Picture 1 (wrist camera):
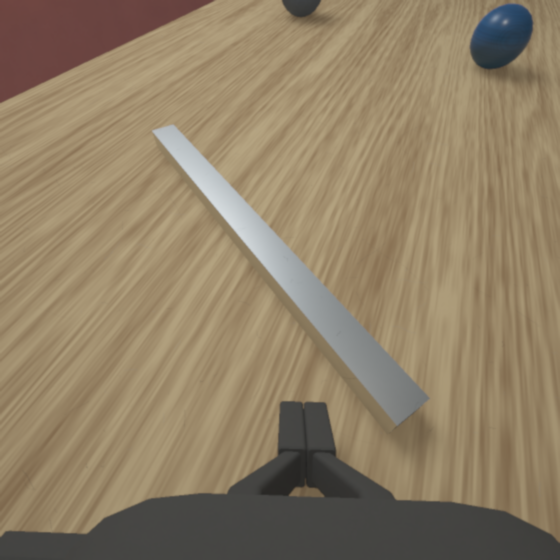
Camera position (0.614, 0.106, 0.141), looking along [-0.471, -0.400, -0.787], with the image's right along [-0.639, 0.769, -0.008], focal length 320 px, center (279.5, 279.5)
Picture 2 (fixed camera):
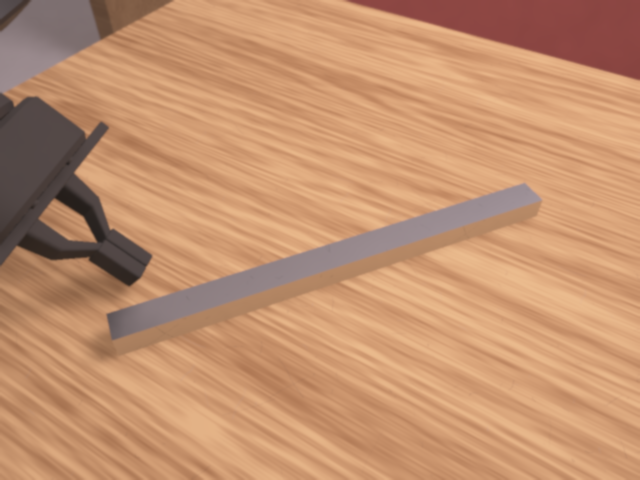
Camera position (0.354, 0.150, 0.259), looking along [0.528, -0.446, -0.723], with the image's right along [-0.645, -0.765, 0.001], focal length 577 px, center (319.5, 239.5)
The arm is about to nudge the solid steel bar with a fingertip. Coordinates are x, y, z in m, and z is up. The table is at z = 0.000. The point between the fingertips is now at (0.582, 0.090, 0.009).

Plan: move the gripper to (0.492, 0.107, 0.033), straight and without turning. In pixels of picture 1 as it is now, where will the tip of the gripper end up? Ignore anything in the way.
(458, 263)

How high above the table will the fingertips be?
0.033 m

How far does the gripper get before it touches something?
About 0.021 m

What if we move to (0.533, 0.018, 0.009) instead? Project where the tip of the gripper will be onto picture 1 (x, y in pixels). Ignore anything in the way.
(252, 257)

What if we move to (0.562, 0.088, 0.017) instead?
(330, 368)

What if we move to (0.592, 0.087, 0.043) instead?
(281, 404)

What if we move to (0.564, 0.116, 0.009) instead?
(384, 424)
